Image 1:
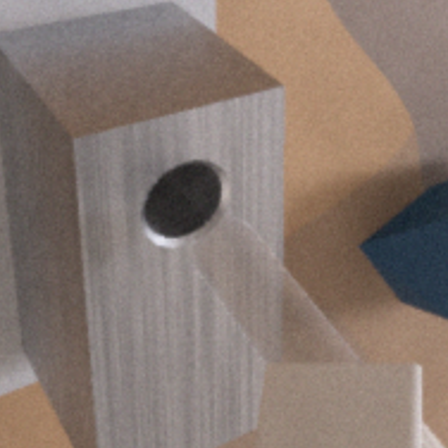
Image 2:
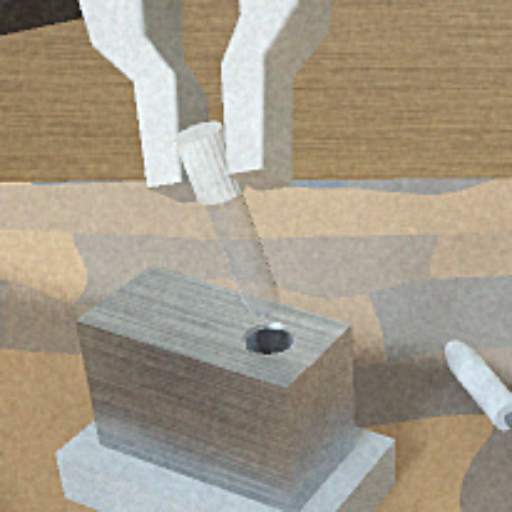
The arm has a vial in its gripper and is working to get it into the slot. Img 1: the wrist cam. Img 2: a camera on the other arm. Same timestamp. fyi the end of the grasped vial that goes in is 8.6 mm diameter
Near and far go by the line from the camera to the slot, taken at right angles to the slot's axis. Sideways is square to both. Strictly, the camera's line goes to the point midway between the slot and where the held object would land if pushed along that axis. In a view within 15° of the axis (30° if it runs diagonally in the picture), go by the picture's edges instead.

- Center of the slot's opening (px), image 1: [186, 203]
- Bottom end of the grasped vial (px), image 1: [209, 228]
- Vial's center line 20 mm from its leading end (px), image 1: [294, 338]
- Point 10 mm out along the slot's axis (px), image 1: [219, 240]
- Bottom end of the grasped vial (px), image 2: [267, 313]
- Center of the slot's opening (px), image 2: [269, 338]
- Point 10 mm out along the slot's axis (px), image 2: [266, 302]
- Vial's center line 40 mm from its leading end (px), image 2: [207, 156]
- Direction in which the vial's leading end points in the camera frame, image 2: [0.23, 0.80, 0.55]
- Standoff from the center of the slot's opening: 7.0 mm
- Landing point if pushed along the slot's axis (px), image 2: [269, 338]
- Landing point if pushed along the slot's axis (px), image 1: [186, 203]

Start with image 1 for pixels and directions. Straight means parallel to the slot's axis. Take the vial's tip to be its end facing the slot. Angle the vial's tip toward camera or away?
away

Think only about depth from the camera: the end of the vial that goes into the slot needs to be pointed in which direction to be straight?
Away from the camera
